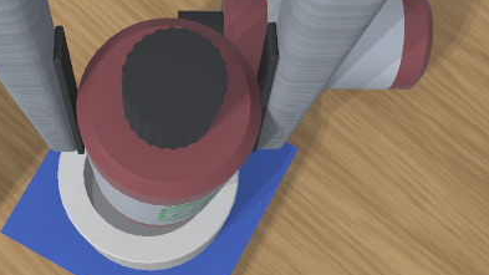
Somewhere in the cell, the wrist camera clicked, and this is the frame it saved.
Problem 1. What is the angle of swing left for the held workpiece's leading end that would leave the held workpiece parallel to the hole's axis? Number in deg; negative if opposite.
-3
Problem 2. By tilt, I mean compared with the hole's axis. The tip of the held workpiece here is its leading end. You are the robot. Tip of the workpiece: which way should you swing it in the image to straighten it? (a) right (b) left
a
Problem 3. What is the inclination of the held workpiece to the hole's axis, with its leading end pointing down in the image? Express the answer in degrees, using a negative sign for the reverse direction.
-3
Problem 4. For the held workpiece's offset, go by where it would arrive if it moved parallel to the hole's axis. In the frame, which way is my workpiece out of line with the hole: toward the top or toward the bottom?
bottom
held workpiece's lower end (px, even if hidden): (158, 165)
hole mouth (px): (147, 172)
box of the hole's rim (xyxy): [84, 110, 212, 235]
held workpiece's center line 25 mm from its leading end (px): (162, 141)
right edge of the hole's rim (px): (212, 171)
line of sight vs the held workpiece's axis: 10°
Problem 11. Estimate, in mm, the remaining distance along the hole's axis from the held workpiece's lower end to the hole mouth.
Unclear when looking along the axis: about 10 to 27 mm. A look from the side would help.
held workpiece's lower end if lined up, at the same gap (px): (146, 159)
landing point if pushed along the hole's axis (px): (158, 177)
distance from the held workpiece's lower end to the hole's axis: 2.8 mm
